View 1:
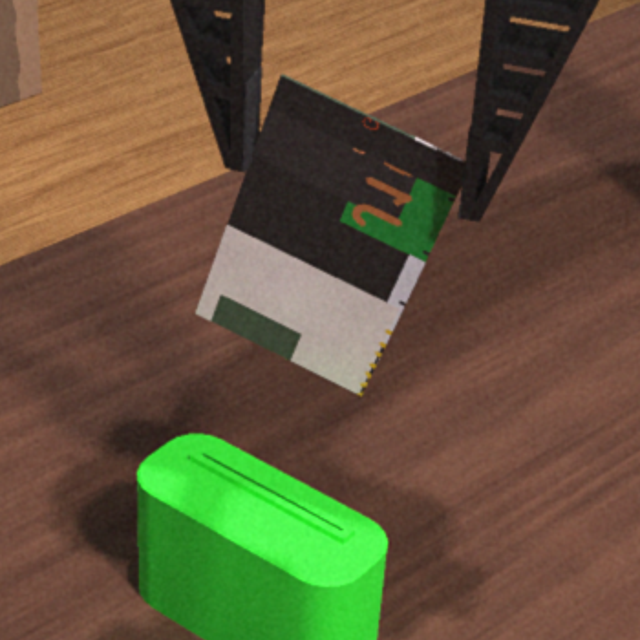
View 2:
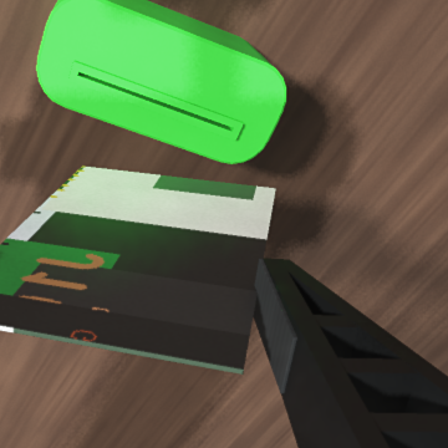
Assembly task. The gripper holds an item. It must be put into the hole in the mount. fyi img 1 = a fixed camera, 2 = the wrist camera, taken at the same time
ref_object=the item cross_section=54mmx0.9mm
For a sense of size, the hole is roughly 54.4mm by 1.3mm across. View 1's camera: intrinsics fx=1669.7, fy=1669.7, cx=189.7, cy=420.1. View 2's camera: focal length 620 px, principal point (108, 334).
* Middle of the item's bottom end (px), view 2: (175, 178)
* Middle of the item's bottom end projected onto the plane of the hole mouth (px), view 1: (272, 470)
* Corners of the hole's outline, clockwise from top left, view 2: (81, 72), (231, 127), (229, 130), (80, 76)
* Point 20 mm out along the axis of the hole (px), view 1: (273, 439)
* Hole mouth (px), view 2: (157, 102)
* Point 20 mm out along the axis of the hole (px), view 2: (161, 119)
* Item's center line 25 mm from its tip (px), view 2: (156, 210)
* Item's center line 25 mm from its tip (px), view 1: (304, 291)
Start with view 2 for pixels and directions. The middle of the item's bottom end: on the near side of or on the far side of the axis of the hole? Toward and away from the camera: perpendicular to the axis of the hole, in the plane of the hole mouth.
Far side
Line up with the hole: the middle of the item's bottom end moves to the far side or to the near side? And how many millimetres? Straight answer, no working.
Near side, 9.4 mm
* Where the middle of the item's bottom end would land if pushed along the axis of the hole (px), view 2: (163, 130)
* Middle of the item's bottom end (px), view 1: (278, 354)
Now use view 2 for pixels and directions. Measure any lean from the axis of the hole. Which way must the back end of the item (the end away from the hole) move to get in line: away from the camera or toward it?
Away from the camera
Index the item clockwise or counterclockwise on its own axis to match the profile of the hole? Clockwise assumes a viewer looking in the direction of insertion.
Clockwise
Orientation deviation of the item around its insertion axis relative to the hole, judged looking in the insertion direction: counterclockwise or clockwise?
counterclockwise
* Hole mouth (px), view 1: (270, 490)
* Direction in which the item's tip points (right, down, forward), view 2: [0.28, -0.52, 0.81]
